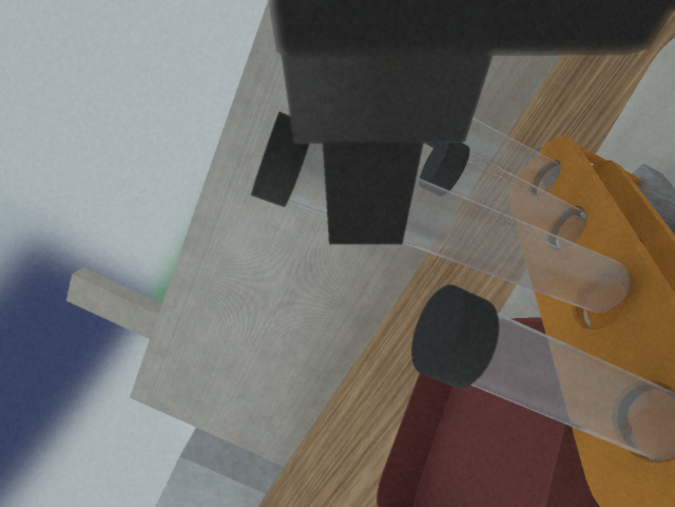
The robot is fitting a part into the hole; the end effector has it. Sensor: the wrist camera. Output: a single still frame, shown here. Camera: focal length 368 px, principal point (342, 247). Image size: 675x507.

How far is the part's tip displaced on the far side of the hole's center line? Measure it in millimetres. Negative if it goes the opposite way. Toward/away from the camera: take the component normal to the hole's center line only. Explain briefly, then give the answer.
Tip at (603, 286), hole at (597, 301)
Gap along the axis ≈ 3.4 mm
Pushed straight in, it lands at (610, 289)
Its miss has a component of 4.8 px towards the camera
Scale that way ≈ 2.26 px/mm
Offset = 4.8 / 2.26 = 2.1 mm
=> -2.1
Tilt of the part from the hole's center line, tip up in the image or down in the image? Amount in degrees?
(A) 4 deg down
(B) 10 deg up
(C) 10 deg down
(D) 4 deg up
D
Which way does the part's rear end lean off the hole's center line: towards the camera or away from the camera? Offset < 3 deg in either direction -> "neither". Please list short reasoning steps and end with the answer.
Tip at (603, 286)
50 mm back along its center line: (489, 242)
If it were straight, that would be at (485, 229)
The difference has a component of 9.1 px towards the camera
At about 1.44 px/mm, that's 9.1 / 1.44 = 6.3 mm
Its rear end leans asin(6.3 / 50) = 7° that way, so its tip points away from the camera
=> towards
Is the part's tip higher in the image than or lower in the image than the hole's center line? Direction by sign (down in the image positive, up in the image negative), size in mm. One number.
-5.7
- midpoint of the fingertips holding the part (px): (363, 201)
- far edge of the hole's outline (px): (579, 291)
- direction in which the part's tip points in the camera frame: [0.92, 0.31, 0.25]
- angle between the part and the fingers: 67 deg
